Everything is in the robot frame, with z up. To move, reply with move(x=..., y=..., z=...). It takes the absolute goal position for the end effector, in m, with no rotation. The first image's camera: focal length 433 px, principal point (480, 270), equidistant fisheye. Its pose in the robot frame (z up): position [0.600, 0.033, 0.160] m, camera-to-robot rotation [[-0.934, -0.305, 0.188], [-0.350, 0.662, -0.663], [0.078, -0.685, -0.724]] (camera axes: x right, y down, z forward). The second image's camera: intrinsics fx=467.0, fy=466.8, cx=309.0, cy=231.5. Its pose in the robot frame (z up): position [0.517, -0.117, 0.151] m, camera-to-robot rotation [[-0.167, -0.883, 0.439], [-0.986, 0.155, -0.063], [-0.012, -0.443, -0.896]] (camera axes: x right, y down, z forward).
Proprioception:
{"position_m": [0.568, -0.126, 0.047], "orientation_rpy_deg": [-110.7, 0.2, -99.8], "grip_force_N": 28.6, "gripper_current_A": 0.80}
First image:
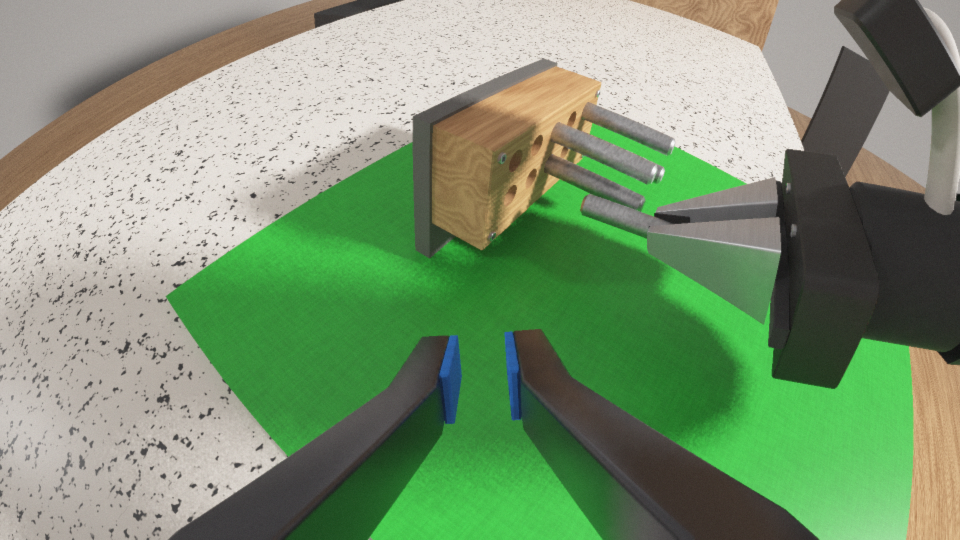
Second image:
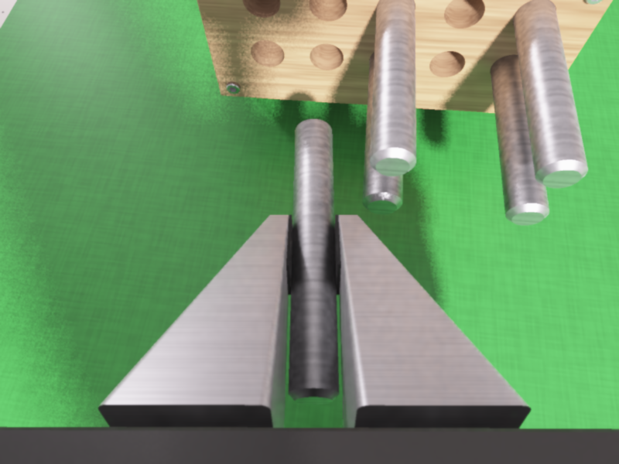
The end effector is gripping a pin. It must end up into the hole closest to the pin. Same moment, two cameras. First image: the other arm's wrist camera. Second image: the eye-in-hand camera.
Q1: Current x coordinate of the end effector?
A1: 0.568
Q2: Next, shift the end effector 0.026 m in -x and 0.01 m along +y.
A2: move(x=0.542, y=-0.116, z=0.047)
